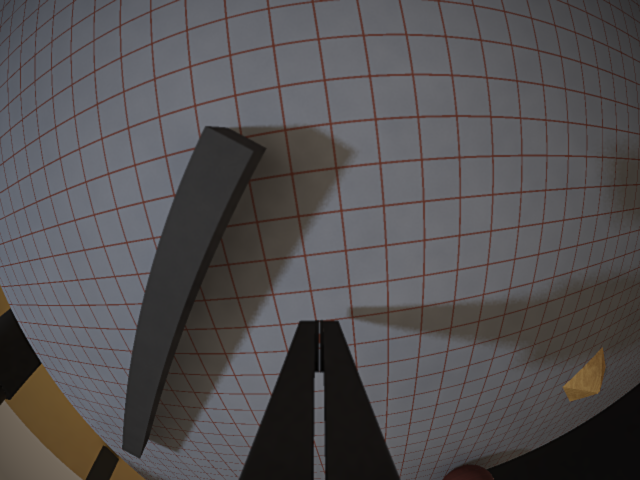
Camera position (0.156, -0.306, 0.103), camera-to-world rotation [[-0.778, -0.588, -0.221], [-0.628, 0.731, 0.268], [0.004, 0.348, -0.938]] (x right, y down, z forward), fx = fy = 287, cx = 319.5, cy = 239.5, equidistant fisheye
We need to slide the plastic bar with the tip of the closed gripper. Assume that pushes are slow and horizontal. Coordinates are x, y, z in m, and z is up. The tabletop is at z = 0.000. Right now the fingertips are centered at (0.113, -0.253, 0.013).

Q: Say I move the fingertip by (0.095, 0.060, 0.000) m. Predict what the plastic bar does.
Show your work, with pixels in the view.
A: The push goes from (319, 324) to (84, 283).
In the view, it goes mostly left.
The center of mass is at (150, 369).
The push's line passes above the center of mass.
Pushing left, above the center of mass, turns it counterclockwise.
Answer: It slides, and turns counterclockwise by about 25° (seen from above).

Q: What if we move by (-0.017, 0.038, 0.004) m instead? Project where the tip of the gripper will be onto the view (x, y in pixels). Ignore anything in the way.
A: (296, 396)

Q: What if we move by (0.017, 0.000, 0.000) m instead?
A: (284, 302)
